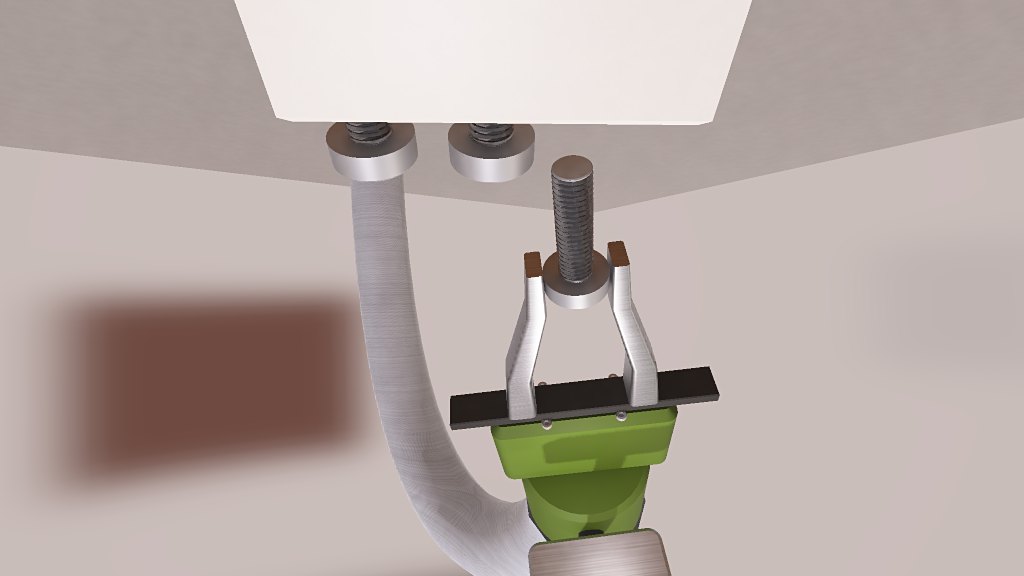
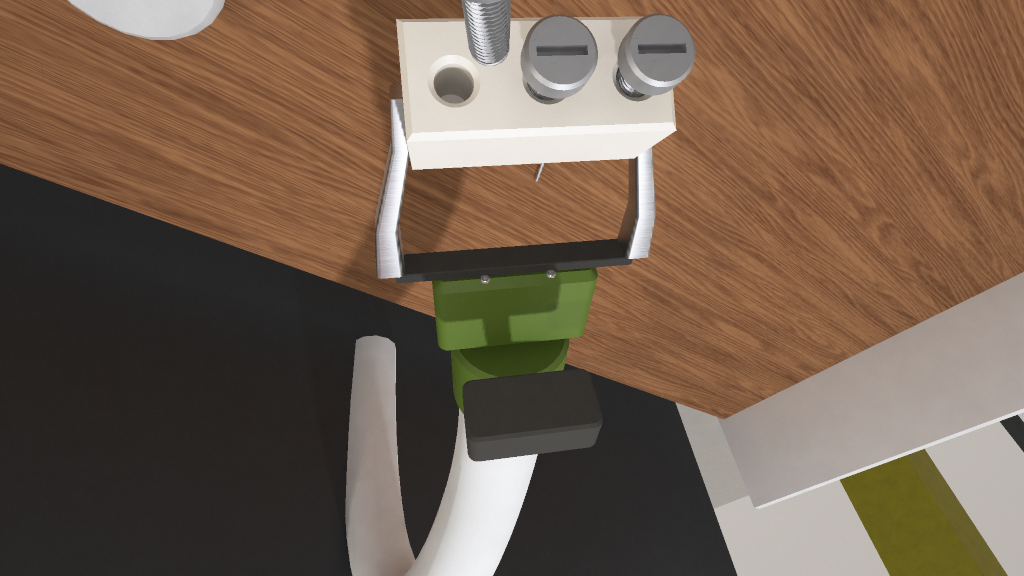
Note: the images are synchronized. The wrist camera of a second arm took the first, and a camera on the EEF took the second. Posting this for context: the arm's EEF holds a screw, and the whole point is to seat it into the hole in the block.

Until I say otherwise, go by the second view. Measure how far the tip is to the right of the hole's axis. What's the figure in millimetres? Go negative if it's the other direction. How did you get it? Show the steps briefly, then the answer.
Tip at (489, 46), hole at (454, 81)
Gap along the axis ≈ 23.0 mm
Pushed straight in, it lands at (482, 78)
Its miss has a component of 27.8 px right
Scale that way ≈ 3.06 px/mm
Offset = 27.8 / 3.06 = 9.1 mm
So: +9.1
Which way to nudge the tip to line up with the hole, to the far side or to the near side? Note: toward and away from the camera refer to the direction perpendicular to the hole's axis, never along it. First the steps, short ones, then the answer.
The second view: tip at (489, 46), hole at (454, 81)
The first view: tip at (571, 166), hole at (619, 88)
Let g be the gap along the axis, d the offset away from the second view's camera, and s the offset to the right in the second view
s ≈ 9.1 mm
In the second view it looks 10.4 mm out along the axis: 0.37 g + 0.93 d - 0.06 s = 10.4
In the first view it looks 21.4 mm out along the axis: 0.9 g - 0.4 d + 0.19 s = 21.4
Solving: g = 23.0 mm, d = 2.6 mm
So: Near side
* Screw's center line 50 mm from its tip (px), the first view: (576, 284)
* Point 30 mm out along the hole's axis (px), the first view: (602, 188)
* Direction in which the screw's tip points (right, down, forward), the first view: [-0.12, -0.65, -0.75]
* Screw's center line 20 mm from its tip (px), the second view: (486, 8)
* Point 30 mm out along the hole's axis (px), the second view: (457, 37)
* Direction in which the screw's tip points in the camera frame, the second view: [-0.01, 0.01, 1.00]
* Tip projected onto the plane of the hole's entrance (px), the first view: (581, 87)
